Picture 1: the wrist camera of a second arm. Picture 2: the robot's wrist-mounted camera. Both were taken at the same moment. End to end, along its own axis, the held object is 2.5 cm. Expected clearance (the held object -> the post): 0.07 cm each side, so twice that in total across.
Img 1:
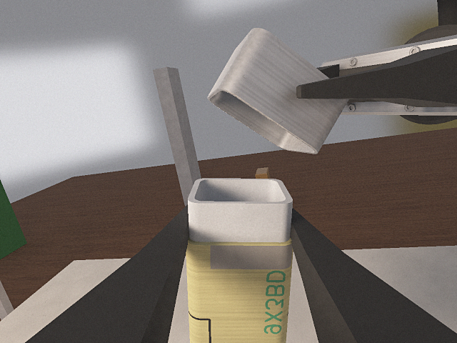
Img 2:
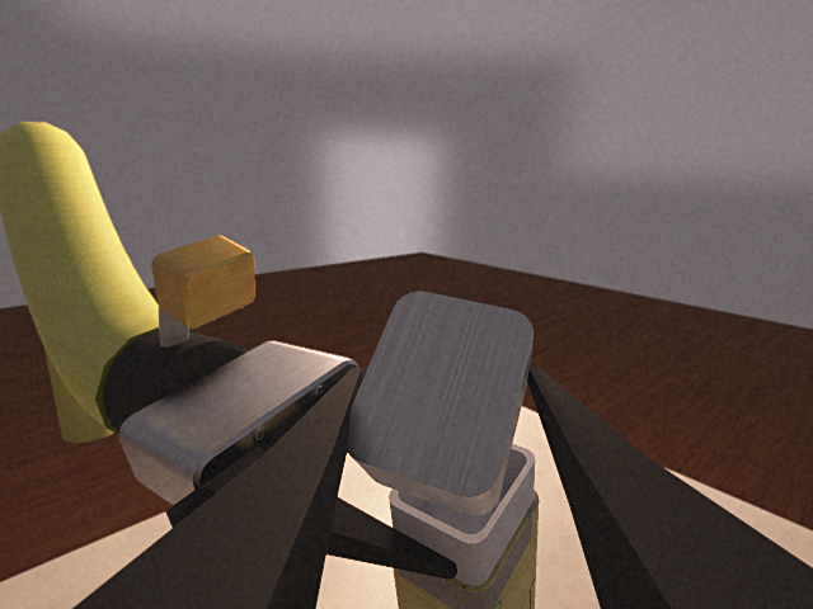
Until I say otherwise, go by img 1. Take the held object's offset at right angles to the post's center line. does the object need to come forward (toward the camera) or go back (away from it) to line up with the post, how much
forward, 1.2 mm
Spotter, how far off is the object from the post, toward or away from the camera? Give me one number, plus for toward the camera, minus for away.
-1.2 mm
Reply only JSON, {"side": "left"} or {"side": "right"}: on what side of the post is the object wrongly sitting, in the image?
{"side": "right"}
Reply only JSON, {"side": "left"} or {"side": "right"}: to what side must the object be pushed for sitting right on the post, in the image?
{"side": "left"}
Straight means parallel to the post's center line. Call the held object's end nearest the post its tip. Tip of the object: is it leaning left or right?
Left.
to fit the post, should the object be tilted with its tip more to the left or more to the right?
right
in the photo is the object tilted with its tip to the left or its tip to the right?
left
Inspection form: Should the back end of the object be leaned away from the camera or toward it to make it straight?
The back end should be leaned 18° toward the camera.
